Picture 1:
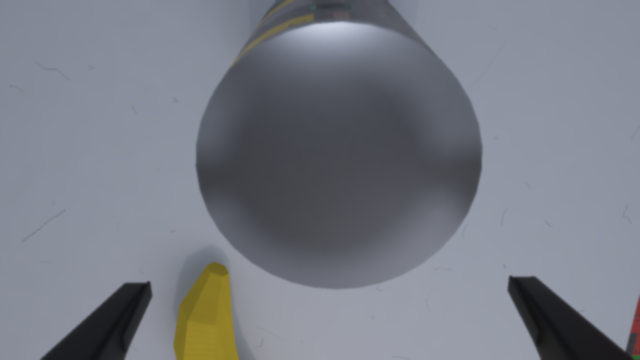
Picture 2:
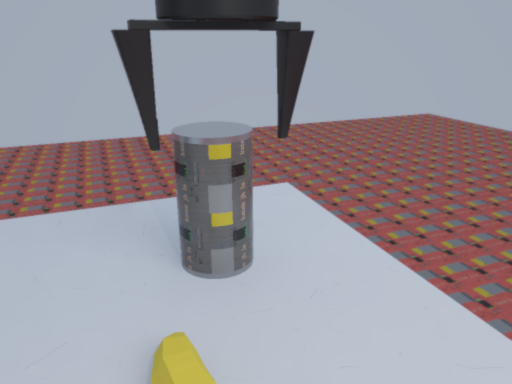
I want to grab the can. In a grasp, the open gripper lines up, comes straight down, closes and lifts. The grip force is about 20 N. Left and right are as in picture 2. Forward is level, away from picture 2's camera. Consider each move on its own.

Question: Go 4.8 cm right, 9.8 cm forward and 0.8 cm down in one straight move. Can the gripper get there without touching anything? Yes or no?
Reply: No

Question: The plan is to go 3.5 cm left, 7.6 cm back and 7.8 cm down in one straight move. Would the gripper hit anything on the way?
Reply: No.

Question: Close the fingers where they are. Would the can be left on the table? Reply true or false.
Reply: true

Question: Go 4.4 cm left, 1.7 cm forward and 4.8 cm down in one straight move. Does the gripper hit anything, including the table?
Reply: Yes.

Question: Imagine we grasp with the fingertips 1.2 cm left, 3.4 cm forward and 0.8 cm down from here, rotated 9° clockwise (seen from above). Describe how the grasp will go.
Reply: It's held firmly, and lifts cleanly.

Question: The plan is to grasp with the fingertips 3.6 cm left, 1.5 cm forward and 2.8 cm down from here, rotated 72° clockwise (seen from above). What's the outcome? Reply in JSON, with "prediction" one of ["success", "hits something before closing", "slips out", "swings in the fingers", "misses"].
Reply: {"prediction": "slips out"}

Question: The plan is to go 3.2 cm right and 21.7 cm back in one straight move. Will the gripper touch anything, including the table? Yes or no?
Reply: No

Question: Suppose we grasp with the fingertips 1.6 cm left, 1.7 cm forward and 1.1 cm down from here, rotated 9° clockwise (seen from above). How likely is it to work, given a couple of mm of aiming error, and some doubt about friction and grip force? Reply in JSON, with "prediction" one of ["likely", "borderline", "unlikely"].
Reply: {"prediction": "borderline"}

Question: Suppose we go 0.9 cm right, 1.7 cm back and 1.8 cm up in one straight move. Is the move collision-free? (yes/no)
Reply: yes

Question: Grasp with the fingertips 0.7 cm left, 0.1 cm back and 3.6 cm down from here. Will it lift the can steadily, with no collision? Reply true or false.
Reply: false

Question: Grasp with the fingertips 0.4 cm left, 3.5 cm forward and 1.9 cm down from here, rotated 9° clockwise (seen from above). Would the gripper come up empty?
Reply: No

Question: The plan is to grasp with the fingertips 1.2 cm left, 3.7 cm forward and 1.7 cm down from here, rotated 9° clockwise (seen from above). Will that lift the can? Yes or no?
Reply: Yes

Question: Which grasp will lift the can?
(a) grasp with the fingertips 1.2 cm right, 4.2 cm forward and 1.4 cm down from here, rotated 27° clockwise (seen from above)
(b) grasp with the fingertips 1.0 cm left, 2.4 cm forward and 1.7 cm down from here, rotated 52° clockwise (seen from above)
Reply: (b)

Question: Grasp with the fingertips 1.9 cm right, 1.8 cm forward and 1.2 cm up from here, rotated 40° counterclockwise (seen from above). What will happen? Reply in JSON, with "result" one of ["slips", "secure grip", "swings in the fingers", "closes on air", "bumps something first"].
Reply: {"result": "closes on air"}

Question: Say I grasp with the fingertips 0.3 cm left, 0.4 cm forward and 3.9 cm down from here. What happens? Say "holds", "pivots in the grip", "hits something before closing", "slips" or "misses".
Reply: slips
